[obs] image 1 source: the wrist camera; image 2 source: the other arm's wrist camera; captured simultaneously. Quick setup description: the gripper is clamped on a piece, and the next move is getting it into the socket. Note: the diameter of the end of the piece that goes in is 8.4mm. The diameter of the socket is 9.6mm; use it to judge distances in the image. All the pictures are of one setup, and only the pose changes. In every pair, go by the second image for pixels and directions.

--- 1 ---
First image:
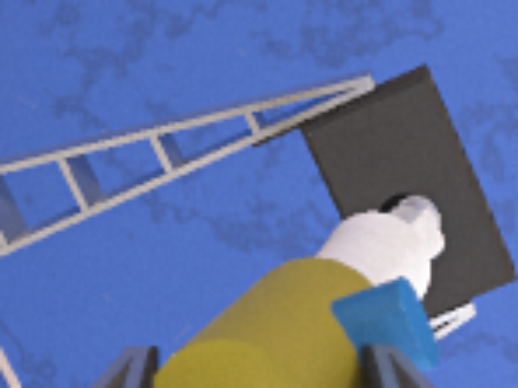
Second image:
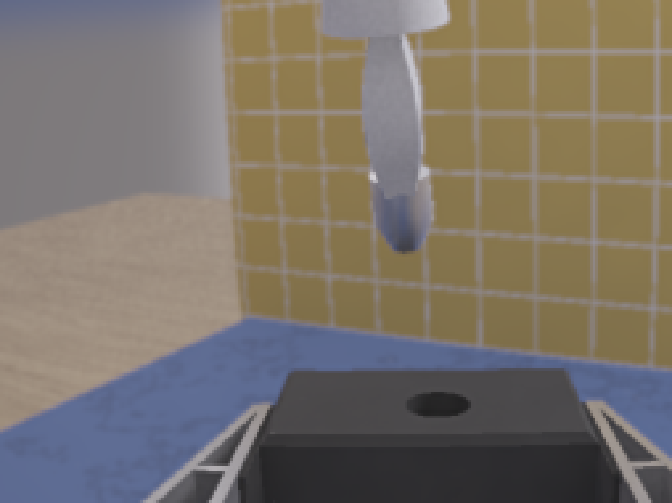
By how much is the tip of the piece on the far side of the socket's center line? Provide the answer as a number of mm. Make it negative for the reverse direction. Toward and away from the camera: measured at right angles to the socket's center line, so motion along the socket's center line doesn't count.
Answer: 5.9

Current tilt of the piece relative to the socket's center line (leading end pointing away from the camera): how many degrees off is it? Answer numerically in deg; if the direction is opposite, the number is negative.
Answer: 11

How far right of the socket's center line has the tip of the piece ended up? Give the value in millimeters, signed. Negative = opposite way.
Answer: -4.3
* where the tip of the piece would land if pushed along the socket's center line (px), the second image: (409, 389)
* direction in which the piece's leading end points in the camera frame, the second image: [0.08, 0.91, 0.41]

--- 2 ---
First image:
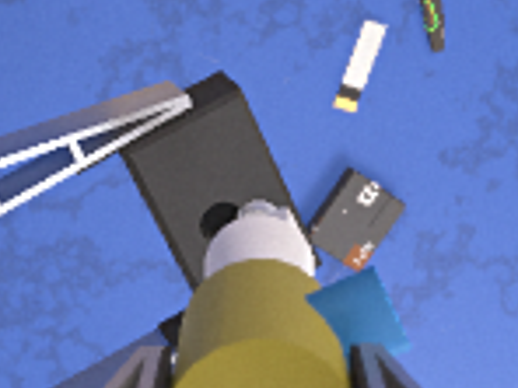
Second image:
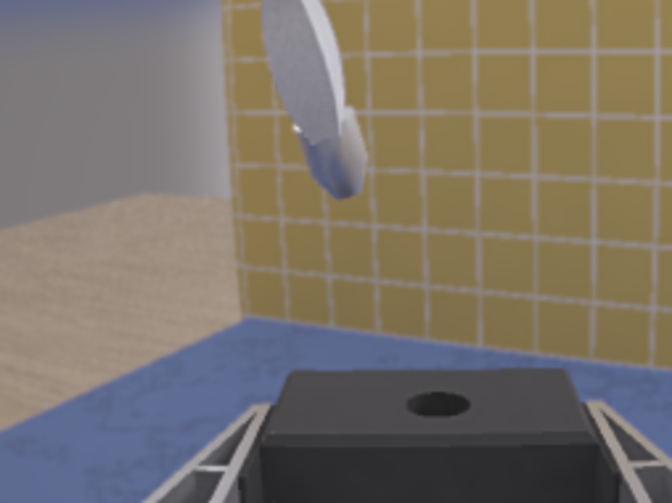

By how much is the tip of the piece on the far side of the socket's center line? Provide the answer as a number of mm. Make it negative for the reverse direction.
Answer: 4.0

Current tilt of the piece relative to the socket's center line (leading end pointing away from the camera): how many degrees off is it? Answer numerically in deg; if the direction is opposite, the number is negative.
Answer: 13

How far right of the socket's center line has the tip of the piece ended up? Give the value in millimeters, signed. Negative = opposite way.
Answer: -12.4
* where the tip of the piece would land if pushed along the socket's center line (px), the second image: (353, 395)
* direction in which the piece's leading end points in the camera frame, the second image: [0.25, 0.87, 0.43]
